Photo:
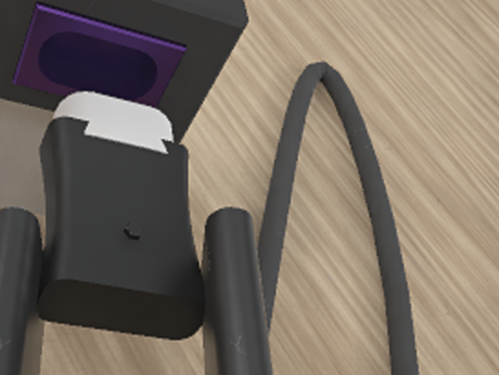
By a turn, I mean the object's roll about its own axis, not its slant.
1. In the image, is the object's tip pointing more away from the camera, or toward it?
Away
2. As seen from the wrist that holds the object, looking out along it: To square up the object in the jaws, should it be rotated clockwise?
No
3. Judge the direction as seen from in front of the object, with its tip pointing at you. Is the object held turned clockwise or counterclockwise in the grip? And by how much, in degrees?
Counterclockwise, 21°
